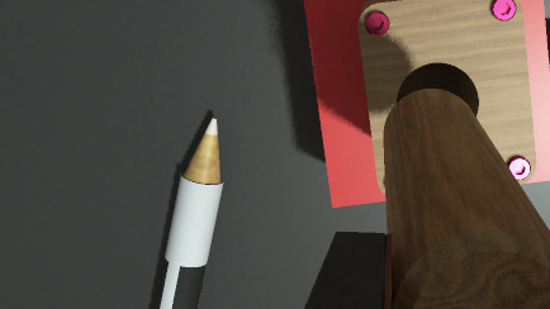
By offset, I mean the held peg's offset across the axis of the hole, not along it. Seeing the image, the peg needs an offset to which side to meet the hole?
The right

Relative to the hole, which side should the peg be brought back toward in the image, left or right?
Right

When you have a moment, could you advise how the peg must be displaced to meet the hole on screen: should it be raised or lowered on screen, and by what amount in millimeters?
Raised, 0.8 mm
